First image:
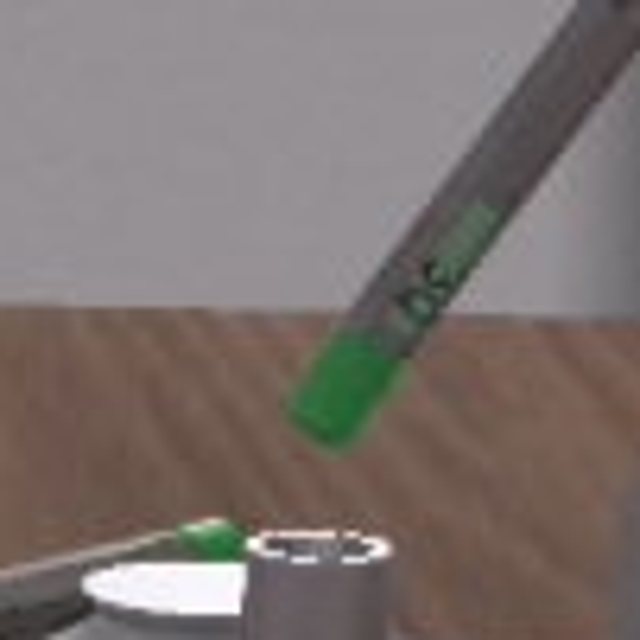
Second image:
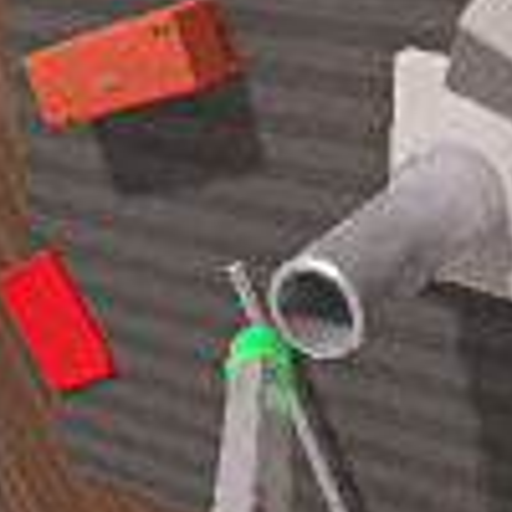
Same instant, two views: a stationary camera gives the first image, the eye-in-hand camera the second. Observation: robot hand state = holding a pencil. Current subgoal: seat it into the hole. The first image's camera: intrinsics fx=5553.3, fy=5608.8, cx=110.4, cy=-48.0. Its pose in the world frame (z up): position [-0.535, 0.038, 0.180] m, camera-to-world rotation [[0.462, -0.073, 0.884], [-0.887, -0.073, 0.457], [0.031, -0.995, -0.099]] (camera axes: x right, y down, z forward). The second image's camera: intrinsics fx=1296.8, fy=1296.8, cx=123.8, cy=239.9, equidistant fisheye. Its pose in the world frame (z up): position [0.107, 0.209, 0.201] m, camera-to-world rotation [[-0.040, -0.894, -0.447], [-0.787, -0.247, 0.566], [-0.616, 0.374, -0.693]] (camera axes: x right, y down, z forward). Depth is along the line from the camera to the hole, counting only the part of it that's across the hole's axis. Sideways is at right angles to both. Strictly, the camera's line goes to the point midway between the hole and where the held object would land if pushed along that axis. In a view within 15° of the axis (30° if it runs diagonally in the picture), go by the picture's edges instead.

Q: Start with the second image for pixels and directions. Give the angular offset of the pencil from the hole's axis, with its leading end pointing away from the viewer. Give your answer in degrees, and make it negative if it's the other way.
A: 32

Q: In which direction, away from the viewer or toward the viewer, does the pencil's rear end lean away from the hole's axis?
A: Toward

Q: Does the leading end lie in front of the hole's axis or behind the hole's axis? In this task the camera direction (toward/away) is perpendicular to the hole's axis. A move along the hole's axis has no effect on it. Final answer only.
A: Behind
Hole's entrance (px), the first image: (318, 546)
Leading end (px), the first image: (308, 429)
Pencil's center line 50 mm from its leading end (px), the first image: (581, 61)
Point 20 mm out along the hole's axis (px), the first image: (324, 364)
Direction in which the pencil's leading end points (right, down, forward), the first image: [-0.59, 0.80, 0.09]
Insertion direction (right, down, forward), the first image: [-0.03, 0.99, 0.10]
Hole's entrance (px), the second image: (313, 311)
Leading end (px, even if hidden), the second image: (260, 353)
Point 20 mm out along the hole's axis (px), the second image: (239, 371)
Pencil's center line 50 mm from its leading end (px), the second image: (252, 493)
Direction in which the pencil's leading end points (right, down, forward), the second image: [0.12, -0.21, 0.97]
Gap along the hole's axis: 13 mm
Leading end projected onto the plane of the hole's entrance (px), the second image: (307, 315)
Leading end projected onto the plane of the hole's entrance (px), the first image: (304, 546)

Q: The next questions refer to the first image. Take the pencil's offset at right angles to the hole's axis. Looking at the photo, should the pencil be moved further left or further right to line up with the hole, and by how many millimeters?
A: Further right, 2 mm

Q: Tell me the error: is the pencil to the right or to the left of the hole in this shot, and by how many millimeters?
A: To the left, 2 millimeters
